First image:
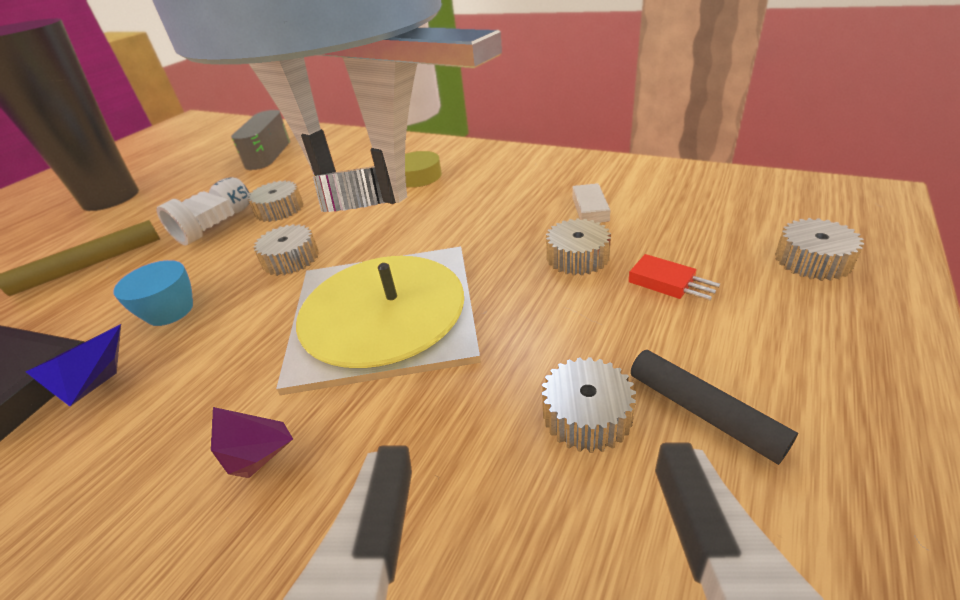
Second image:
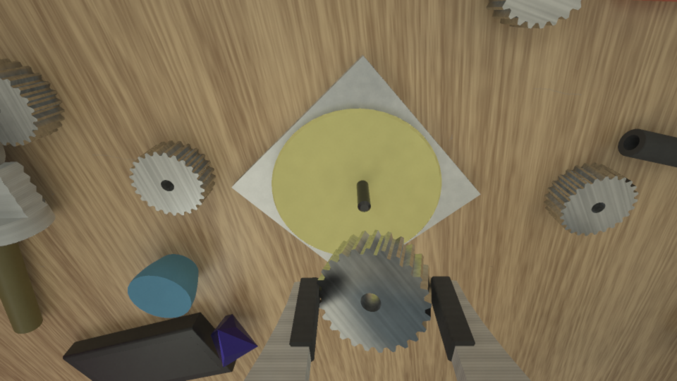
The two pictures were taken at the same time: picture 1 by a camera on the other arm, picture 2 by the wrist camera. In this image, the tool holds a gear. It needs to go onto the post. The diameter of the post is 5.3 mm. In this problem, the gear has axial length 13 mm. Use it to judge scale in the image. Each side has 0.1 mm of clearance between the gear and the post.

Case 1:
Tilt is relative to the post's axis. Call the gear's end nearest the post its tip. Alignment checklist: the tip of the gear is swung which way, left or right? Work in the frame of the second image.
right

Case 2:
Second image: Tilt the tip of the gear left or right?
Left

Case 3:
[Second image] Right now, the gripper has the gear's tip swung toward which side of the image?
Right

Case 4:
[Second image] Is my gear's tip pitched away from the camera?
Yes.

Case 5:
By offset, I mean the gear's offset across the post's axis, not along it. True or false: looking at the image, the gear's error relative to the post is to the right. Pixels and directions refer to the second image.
True

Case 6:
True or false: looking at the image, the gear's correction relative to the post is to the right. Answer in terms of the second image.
False

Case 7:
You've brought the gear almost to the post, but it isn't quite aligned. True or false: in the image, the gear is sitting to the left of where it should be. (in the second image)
False

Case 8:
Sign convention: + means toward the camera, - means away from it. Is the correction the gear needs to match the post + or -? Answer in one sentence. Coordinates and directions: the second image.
The correction is +.
